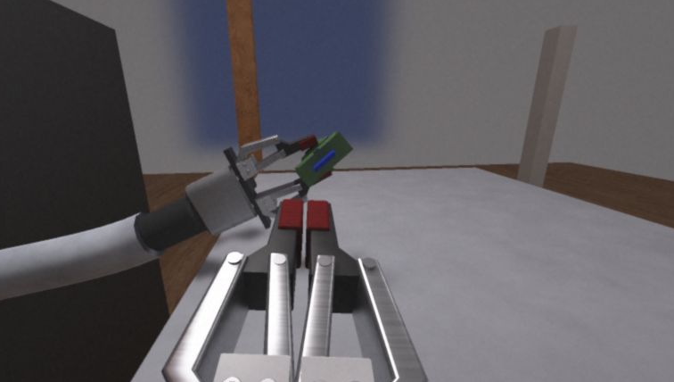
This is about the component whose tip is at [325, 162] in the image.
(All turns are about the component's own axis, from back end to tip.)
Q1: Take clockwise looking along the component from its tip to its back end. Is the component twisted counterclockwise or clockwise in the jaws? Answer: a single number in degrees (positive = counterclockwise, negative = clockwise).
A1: 17
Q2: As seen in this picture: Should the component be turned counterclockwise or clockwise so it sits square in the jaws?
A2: Clockwise
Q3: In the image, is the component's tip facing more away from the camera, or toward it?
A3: Toward
